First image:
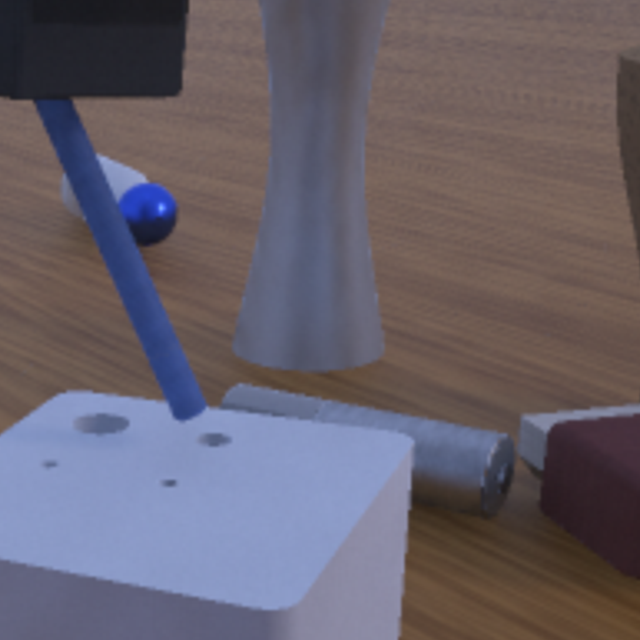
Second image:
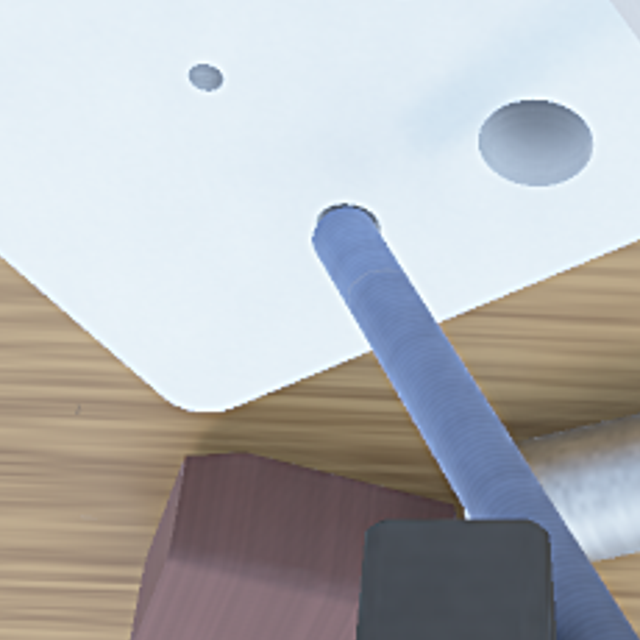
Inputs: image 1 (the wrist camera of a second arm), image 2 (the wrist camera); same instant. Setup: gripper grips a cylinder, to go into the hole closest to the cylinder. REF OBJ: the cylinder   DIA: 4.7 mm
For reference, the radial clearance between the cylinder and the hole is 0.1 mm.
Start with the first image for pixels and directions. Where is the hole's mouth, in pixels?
(213, 439)
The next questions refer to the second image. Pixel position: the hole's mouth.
(348, 227)
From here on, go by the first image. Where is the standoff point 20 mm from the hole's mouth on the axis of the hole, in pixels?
(216, 296)
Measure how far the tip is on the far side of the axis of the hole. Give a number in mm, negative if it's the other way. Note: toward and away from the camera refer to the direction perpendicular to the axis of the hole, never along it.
-2.1
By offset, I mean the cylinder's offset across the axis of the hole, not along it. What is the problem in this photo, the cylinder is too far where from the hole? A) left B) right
A
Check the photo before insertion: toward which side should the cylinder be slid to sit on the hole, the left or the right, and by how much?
The right, 2.8 mm
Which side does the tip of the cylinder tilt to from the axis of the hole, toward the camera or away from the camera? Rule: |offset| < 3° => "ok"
toward
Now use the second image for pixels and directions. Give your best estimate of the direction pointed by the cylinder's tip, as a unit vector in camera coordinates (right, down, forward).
[-0.40, -0.57, 0.72]
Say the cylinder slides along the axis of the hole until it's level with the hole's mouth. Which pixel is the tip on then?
(346, 193)
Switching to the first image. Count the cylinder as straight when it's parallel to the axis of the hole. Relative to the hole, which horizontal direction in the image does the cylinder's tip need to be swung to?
Left
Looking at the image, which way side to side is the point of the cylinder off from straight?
Right
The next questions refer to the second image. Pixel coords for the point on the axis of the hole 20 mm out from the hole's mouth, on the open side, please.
(322, 430)
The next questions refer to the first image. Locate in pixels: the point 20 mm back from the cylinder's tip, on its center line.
(131, 279)
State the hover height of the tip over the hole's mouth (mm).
4.1
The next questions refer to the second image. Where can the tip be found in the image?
(341, 232)
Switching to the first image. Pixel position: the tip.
(192, 416)
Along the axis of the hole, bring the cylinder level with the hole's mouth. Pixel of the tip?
(191, 444)
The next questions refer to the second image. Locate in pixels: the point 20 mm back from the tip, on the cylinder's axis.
(430, 378)
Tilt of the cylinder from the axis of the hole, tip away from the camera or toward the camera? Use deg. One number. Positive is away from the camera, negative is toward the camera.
17
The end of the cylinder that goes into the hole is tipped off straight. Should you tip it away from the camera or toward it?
toward
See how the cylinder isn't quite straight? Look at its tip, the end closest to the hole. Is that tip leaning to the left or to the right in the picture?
Left
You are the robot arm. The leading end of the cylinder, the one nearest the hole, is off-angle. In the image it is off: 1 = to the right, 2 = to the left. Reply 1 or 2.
2
